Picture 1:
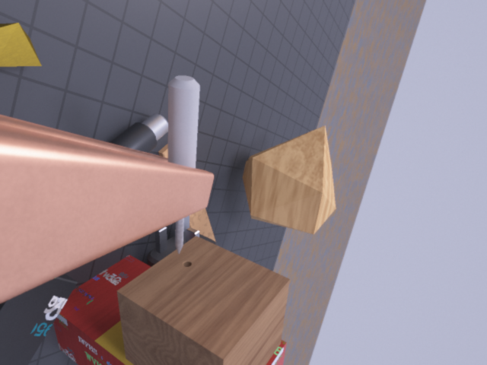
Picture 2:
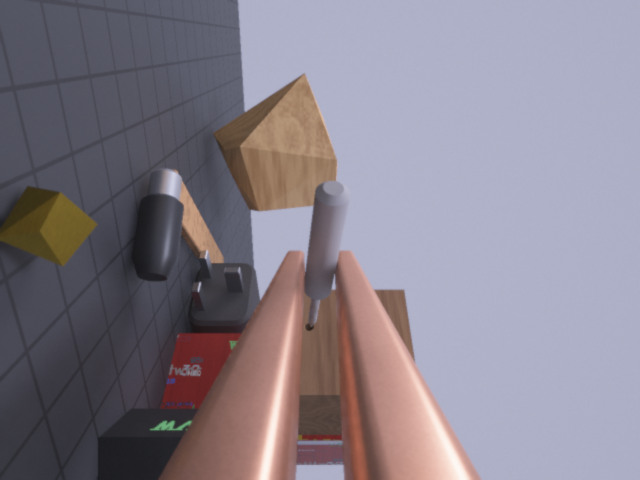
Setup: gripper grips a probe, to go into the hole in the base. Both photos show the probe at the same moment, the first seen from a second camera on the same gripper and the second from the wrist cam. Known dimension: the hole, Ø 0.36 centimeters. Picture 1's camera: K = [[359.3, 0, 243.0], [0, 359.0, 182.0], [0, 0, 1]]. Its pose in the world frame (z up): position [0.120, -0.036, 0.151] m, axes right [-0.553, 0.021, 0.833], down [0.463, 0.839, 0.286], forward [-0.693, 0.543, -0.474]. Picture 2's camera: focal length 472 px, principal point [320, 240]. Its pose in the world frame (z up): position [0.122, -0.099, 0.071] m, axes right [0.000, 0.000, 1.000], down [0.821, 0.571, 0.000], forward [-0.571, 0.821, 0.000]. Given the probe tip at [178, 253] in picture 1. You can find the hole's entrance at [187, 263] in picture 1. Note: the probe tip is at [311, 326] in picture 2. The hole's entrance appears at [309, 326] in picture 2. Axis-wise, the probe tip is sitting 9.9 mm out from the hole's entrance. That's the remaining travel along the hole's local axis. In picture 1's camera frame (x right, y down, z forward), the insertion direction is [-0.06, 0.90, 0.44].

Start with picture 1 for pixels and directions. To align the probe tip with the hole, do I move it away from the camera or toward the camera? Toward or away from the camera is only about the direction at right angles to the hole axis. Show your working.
Picture 1: tip at [178, 253], hole at [187, 263]
Picture 2: tip at [311, 326], hole at [309, 326]
Let g be the gap along the axis, d the offset away from picture 1's camera, and s the offset to the right in picture 1
s ≈ -3.4 mm
In picture 1 it looks 4.3 mm out along the axis: 0.78 g + 0.63 d + 0.01 s = 4.3
In picture 2 it looks 0.8 mm across the axis (right is positive): -0.65 d + 0.76 s = 0.8
Solving: g = 9.8 mm, d = -5.2 mm
Answer: Away
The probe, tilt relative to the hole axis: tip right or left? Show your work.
Tip at [178, 253]
50 mm back along its center line: [182, 143]
If it were straight, that would be at [175, 138]
The difference has a component of 6.8 px right
At about 2.93 px/mm, that's 6.8 / 2.93 = 2.3 mm
Its tail end leans asin(2.3 / 50) = 3° that way, so its tip points left
Answer: Left
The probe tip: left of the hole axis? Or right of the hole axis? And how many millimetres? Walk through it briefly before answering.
Tip at [178, 253], hole at [187, 263]
Gap along the axis ≈ 9.9 mm
Pushed straight in, it lands at [179, 272]
Its miss has a component of 8.0 px left
Scale that way ≈ 2.35 px/mm
Offset = 8.0 / 2.35 = 3.4 mm
Answer: Left, 3.4 mm
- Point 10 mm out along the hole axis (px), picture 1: [186, 245]
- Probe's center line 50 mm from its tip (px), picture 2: [324, 242]
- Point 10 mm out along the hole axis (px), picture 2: [308, 312]
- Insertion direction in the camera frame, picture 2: [0.00, 0.68, 0.73]
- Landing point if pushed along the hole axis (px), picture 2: [311, 340]
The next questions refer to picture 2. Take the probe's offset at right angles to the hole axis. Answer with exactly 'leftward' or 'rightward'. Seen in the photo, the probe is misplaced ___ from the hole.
rightward
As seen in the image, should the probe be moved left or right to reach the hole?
Left
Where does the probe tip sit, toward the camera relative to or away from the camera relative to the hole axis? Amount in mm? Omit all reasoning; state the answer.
Toward, 6.2 mm
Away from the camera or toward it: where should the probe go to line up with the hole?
Away from it
